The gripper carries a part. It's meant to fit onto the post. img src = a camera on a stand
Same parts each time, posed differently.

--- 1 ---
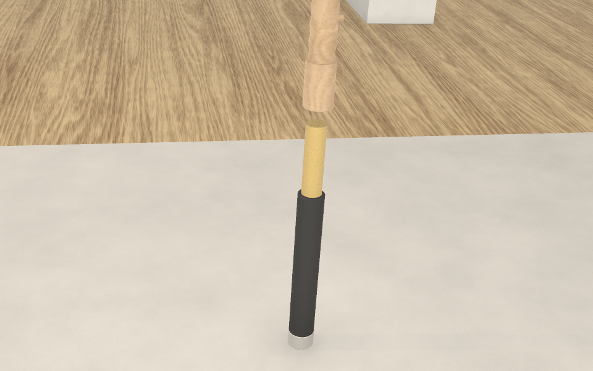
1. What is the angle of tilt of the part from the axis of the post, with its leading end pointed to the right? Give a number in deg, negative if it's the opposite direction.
0.0
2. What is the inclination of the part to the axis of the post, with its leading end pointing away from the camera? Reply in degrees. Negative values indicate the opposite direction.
0.0
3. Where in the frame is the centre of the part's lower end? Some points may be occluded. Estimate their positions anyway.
(317, 106)
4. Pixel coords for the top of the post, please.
(316, 123)

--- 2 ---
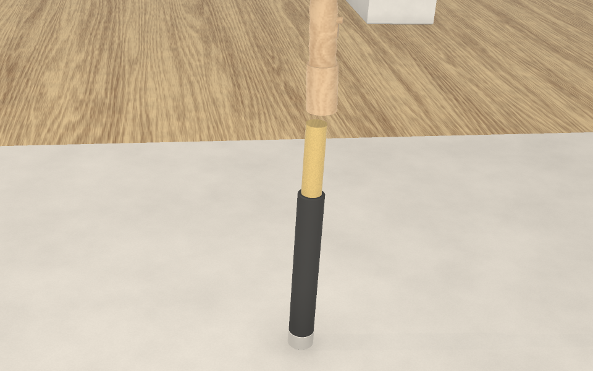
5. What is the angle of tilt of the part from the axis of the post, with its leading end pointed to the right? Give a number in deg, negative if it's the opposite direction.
3.1
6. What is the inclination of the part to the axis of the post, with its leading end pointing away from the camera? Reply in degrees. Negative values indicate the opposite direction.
-1.0
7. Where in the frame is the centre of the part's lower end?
(321, 110)
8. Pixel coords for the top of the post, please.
(316, 123)

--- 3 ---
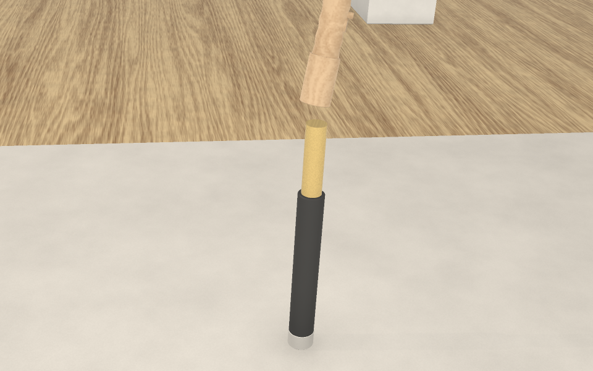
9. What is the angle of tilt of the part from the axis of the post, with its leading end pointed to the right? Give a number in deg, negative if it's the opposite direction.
-8.2
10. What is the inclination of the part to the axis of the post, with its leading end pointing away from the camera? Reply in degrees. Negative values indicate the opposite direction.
-12.4
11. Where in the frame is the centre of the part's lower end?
(314, 103)
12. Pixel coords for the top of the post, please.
(316, 123)

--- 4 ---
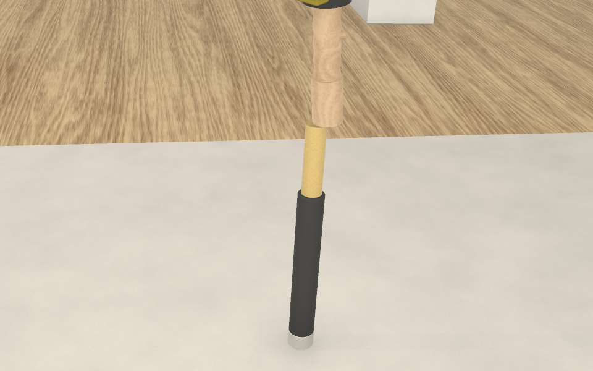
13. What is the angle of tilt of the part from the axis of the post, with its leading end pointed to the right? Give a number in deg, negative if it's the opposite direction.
4.5
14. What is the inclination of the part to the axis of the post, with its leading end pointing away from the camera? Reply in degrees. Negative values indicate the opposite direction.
4.7
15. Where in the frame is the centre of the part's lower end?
(327, 120)
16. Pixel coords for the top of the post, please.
(316, 123)

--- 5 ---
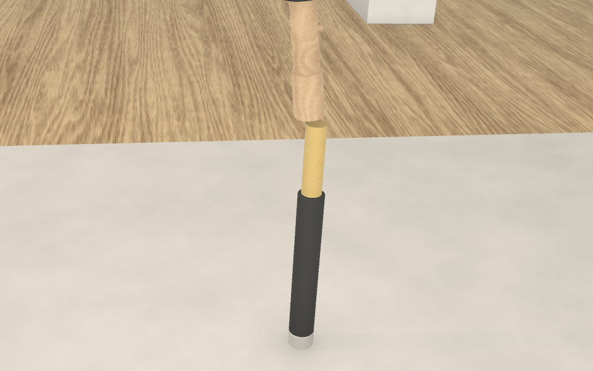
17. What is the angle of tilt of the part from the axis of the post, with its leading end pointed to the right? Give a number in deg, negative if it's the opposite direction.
6.5
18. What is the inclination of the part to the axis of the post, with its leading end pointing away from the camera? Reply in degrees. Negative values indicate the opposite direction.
3.4
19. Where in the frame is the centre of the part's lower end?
(309, 115)
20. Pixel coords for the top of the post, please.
(316, 123)

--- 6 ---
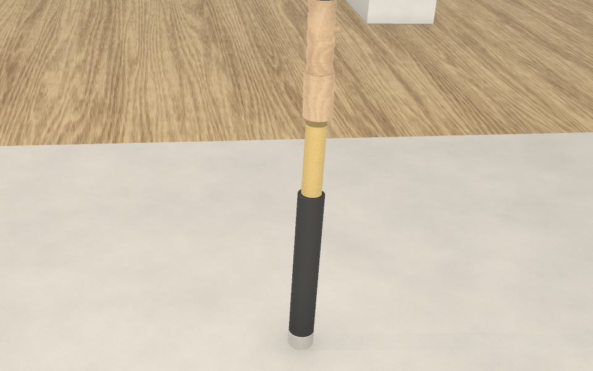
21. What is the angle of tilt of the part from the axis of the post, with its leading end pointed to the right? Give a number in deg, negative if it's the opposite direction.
1.8
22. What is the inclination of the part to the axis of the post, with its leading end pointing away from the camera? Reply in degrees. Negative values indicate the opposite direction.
1.7
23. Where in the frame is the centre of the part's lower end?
(317, 116)
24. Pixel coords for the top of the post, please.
(316, 123)

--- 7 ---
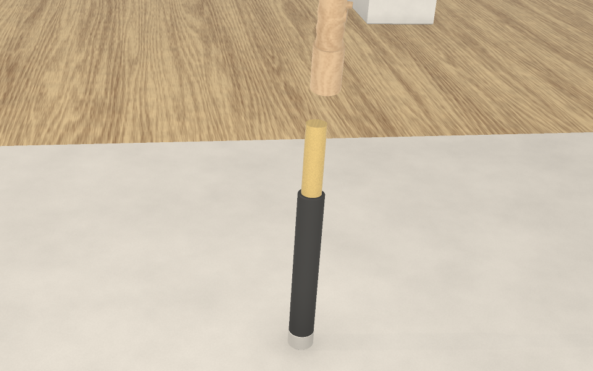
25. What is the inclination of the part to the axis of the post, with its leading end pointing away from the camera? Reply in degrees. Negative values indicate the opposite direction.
10.5
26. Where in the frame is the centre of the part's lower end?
(325, 88)
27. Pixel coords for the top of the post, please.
(316, 123)
